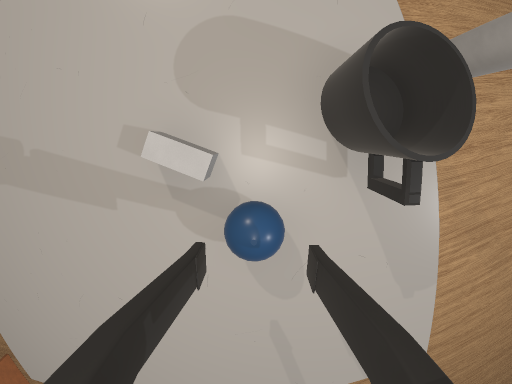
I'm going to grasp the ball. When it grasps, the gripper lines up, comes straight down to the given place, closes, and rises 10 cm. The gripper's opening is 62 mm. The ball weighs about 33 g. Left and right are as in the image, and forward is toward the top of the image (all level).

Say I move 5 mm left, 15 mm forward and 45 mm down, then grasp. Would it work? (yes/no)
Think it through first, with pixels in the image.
Open fingertips: (210, 214) and (292, 216)
Their height above the table: 28 mm
Way in: clear.
The fingers overlap it by 18 mm from their tips.
Width at the pads: 44 mm
Once gripped, the pads press on it about 20° from head-on.
Weight: about 33 g
Center of mass: (254, 231), 13 mm horizontally from the middle of where it's gripped
The pads can hold that.
Answer: yes

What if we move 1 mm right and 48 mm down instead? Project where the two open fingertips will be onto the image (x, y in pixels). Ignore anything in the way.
(218, 231) and (298, 233)

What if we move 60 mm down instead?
(219, 226) and (295, 228)

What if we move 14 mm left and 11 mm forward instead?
(182, 240) and (286, 243)

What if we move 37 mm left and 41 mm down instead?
(169, 233) and (248, 236)
